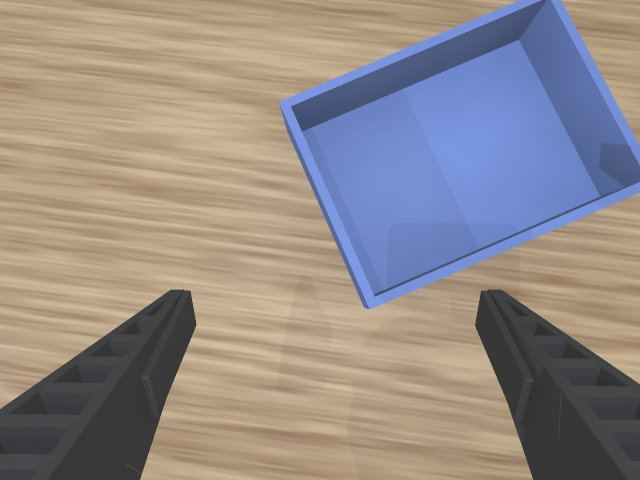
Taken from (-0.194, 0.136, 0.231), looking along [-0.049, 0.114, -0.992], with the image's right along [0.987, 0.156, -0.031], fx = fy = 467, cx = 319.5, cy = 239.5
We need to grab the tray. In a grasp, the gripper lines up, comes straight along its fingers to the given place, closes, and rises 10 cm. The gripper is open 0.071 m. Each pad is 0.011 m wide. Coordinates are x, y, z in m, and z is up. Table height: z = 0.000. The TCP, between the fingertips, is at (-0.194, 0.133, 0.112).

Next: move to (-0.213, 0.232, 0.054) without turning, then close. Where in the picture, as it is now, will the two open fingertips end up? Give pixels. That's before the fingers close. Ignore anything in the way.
(235, 53) and (412, 50)

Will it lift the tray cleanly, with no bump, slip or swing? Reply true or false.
false
